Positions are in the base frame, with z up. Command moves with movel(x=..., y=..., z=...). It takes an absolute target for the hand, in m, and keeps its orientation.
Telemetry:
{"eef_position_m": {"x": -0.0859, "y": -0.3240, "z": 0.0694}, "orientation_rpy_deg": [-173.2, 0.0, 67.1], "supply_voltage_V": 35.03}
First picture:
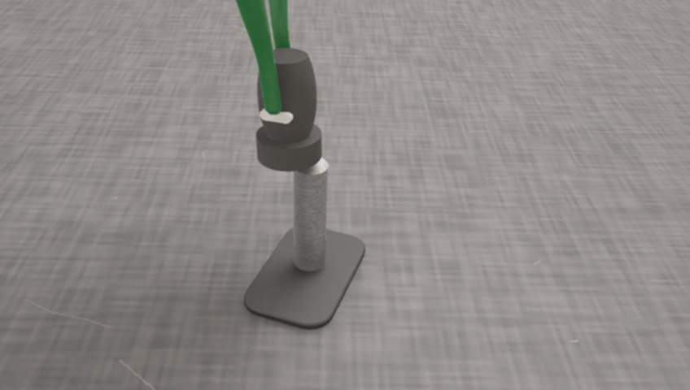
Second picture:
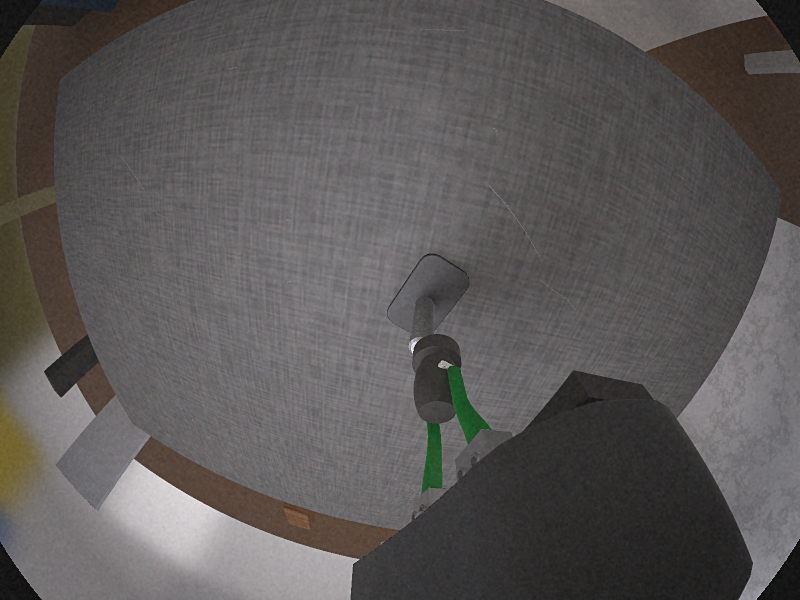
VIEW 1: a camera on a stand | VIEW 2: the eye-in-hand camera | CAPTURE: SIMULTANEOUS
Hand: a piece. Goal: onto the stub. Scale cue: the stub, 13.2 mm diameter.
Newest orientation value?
[-173.2, 0.0, 67.1]

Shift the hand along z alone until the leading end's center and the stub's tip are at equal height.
movel(x=-0.0859, y=-0.3240, z=0.0652)
